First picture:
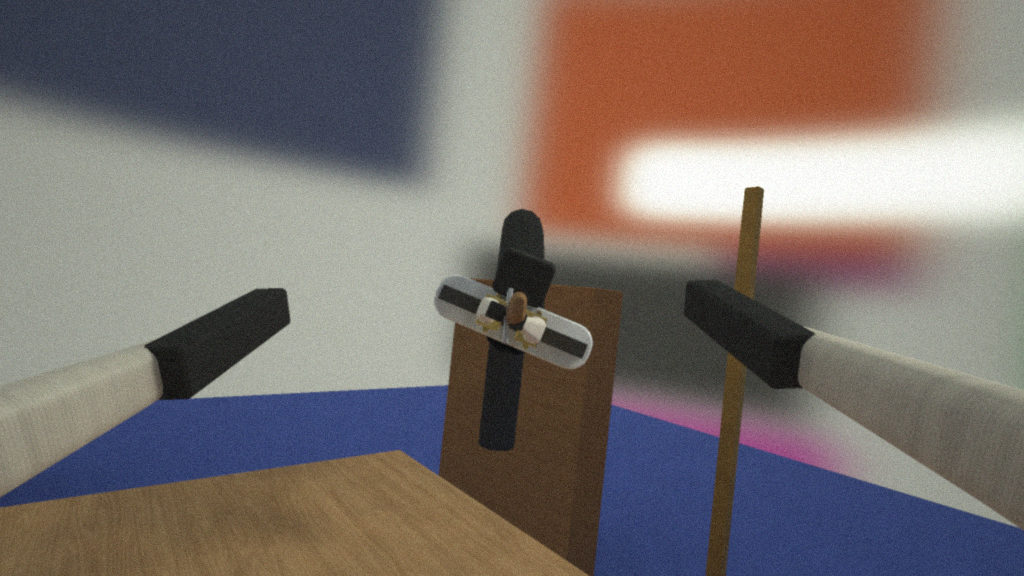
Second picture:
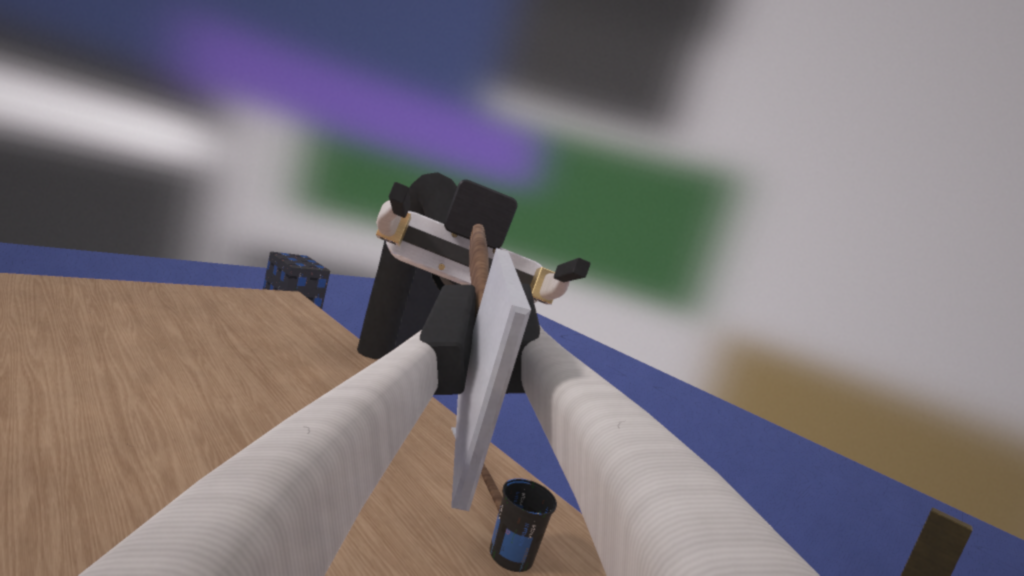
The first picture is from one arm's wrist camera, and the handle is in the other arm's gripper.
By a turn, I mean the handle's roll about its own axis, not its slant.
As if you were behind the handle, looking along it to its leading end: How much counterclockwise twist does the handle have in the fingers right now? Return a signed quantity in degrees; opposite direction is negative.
-17
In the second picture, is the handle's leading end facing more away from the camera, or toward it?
away
